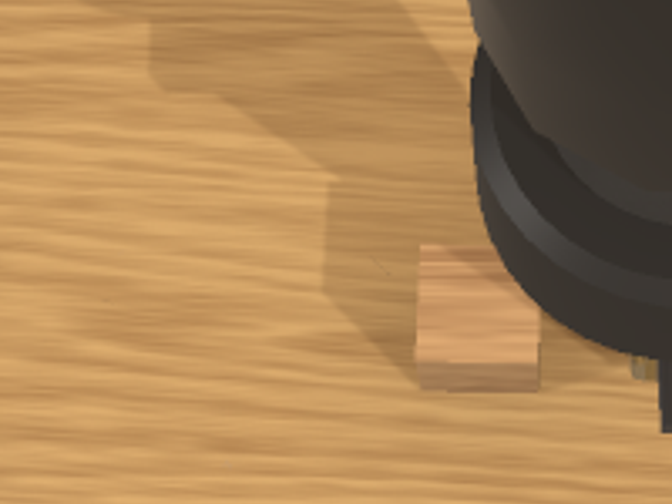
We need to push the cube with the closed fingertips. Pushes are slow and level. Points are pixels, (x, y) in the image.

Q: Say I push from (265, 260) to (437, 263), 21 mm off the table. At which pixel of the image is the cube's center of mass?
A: (480, 320)

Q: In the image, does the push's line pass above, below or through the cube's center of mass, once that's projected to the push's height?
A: Above it

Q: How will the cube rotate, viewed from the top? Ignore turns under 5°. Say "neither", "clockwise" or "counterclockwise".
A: clockwise
